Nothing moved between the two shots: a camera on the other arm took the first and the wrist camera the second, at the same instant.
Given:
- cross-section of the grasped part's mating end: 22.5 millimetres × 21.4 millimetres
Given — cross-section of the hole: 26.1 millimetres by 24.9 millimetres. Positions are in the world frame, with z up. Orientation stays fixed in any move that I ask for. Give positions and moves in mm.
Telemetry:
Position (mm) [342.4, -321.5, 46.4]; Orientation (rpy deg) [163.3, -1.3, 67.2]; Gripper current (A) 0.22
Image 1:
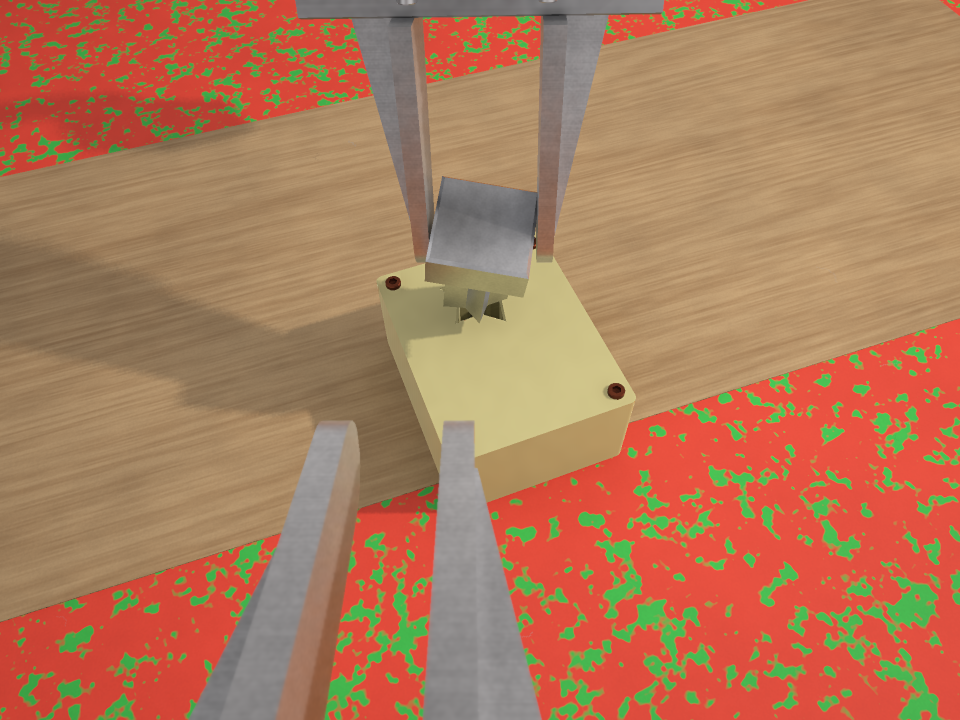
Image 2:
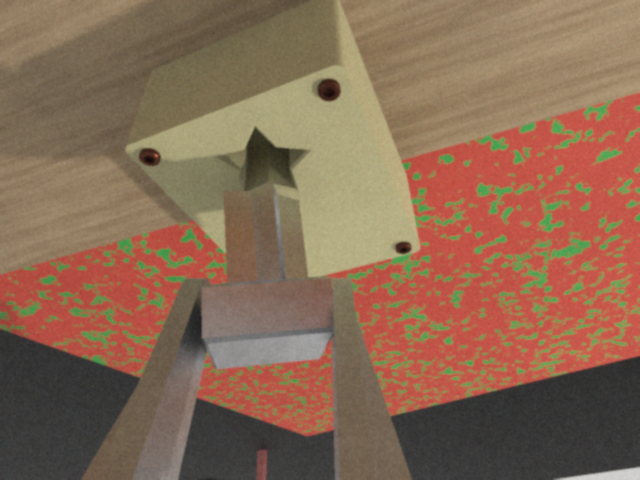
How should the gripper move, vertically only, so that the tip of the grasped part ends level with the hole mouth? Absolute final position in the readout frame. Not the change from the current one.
[342.4, -321.5, 37.7]
